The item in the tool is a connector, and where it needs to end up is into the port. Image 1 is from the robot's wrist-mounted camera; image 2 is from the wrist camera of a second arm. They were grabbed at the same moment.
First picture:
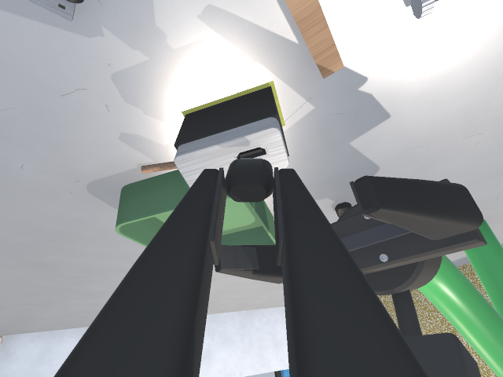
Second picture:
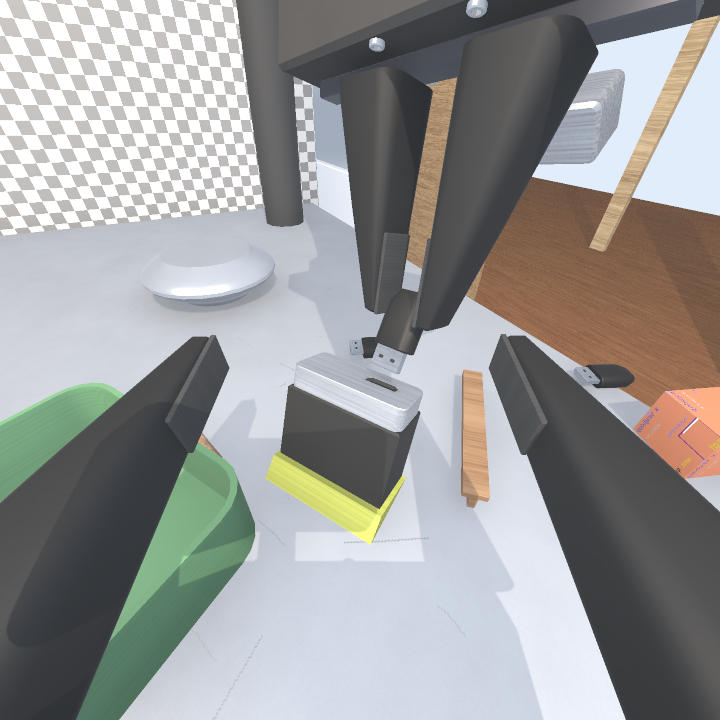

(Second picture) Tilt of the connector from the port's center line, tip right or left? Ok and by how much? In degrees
Left, 7°

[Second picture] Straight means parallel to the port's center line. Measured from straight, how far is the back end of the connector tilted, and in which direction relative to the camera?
15°, away from the camera

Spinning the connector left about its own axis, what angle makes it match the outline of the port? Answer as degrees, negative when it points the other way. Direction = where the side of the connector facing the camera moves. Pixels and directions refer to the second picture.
-17

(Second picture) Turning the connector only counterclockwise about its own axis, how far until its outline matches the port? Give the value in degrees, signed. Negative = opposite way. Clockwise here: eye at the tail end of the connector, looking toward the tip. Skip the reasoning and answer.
17

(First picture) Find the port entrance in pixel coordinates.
x=250, y=154

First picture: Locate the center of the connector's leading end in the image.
x=251, y=162

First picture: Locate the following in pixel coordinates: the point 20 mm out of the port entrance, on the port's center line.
x=252, y=179

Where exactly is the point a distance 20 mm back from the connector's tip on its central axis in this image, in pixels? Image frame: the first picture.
x=249, y=179

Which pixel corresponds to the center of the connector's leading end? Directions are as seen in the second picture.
x=386, y=368

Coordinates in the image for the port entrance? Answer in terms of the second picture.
x=382, y=384

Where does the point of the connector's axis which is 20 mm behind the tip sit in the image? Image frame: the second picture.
x=402, y=323

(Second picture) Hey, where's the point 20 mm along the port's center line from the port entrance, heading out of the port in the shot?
x=392, y=340

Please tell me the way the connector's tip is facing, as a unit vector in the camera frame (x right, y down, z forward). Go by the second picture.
[-0.34, 0.93, 0.12]

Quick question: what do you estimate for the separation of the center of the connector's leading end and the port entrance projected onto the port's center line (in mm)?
7 mm

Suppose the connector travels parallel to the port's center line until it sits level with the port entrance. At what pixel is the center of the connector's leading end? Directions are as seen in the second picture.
x=382, y=384

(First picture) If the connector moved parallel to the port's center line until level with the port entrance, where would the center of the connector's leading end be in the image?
x=251, y=154
